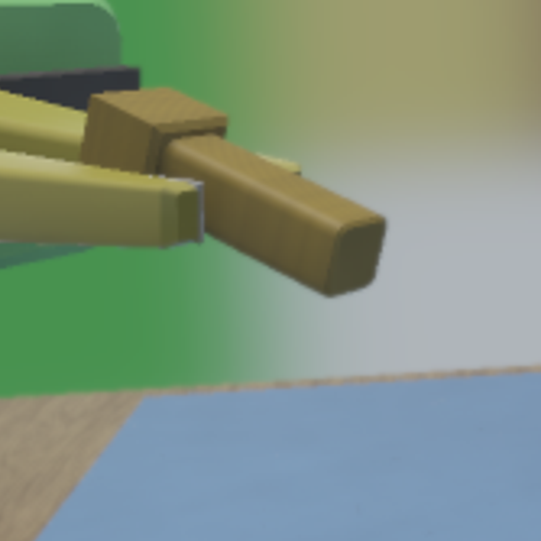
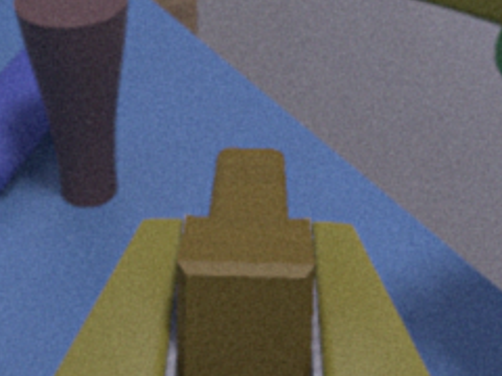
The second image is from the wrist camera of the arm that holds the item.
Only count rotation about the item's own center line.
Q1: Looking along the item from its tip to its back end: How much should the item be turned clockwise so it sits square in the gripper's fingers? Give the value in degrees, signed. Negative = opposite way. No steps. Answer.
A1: 0.0

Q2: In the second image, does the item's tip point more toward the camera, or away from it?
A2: Away

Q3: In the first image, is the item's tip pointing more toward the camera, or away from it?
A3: Toward
